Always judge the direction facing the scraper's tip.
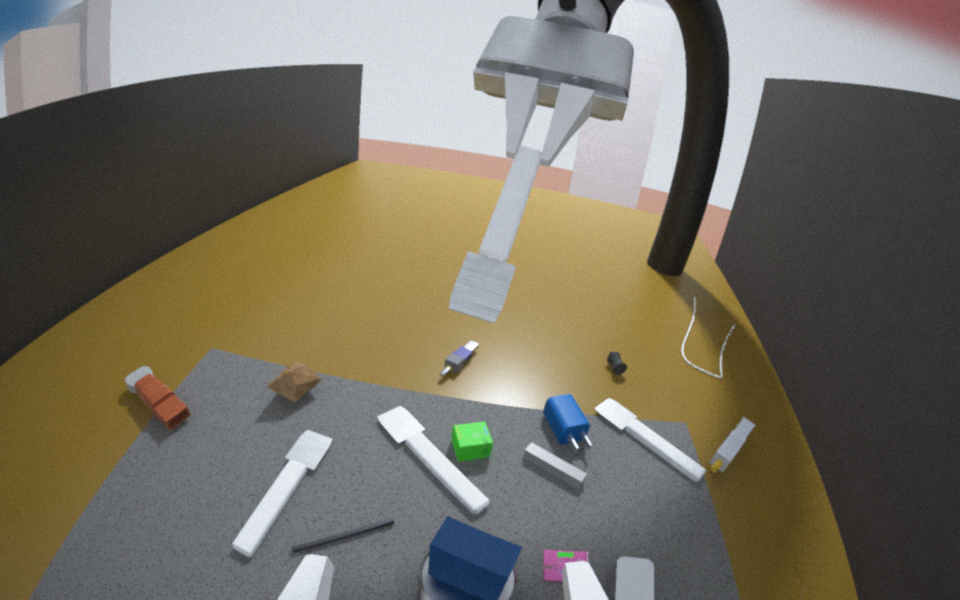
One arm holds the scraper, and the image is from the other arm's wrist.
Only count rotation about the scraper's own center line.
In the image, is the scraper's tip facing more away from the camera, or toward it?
toward
